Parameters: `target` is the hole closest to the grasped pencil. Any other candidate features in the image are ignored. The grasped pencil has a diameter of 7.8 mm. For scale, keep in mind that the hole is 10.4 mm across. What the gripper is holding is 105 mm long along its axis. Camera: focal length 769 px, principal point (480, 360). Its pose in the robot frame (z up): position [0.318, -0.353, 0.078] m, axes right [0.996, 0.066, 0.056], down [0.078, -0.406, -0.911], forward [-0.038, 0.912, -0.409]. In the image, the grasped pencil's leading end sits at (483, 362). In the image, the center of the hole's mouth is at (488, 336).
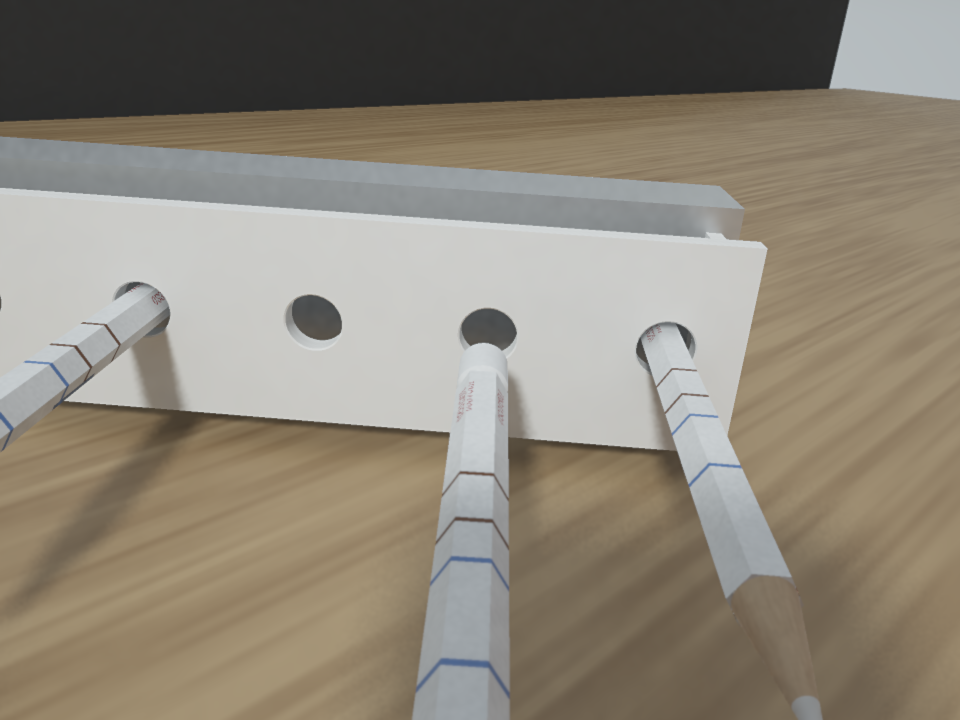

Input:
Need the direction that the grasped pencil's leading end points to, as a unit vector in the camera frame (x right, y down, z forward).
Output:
[0.03, -0.41, 0.91]
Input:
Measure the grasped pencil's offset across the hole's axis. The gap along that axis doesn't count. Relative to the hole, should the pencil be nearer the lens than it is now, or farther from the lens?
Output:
Farther
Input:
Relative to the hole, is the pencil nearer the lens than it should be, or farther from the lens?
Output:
Nearer
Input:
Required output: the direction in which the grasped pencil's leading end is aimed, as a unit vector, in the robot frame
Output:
[-0.04, 1.00, 0.00]
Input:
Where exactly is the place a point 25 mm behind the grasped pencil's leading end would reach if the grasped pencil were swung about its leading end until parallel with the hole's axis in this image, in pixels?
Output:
(472, 439)
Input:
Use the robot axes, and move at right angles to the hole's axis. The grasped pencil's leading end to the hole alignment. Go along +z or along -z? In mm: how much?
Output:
1 mm -z
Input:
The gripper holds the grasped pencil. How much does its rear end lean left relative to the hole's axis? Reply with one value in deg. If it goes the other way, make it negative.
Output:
-2.0
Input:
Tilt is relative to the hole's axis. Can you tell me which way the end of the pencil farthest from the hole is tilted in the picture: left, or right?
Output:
Right
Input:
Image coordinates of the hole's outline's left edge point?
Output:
(459, 332)
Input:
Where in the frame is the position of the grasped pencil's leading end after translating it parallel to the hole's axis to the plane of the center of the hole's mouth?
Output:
(488, 331)
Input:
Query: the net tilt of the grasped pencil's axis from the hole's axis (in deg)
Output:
2.0
